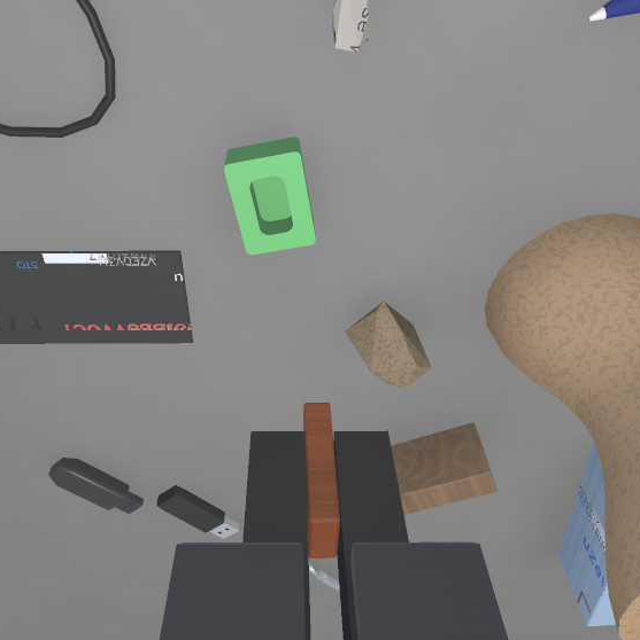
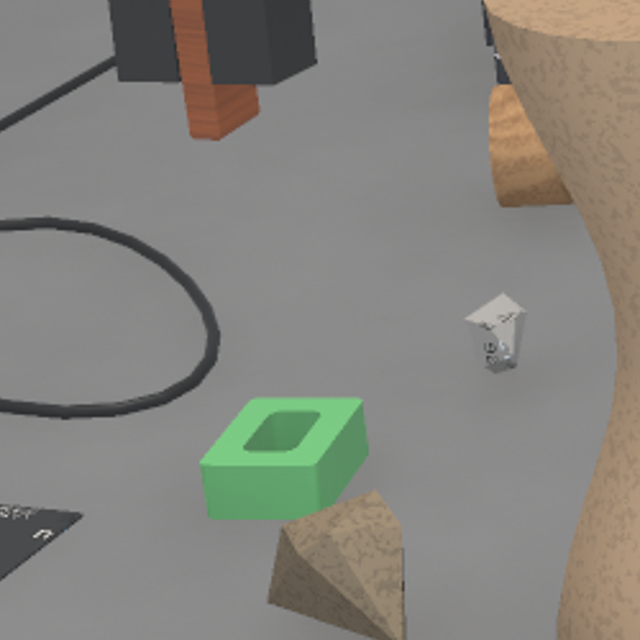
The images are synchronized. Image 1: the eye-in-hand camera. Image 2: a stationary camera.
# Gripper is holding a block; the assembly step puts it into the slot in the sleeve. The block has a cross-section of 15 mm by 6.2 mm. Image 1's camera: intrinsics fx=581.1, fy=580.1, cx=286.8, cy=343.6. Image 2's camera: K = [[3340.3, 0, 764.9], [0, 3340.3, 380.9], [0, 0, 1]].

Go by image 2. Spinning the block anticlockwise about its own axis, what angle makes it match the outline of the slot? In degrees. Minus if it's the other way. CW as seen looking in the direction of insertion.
10.2
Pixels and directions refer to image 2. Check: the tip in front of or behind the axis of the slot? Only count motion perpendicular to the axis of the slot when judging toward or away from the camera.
in front
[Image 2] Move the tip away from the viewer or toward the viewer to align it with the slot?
away
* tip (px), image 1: (316, 421)
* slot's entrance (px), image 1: (271, 206)
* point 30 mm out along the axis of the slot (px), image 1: (270, 259)
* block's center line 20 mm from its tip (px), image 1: (320, 490)
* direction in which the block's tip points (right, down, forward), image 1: [-0.01, -0.66, 0.75]
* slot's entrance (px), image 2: (282, 431)
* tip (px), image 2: (225, 127)
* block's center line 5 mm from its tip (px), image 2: (222, 100)
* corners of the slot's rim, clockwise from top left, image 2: (271, 410), (324, 410), (293, 452), (238, 451)
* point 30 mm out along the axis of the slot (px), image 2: (261, 283)
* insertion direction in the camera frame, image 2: [0.08, 0.92, 0.38]
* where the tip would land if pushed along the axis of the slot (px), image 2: (277, 483)
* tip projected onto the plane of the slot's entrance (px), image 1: (306, 265)
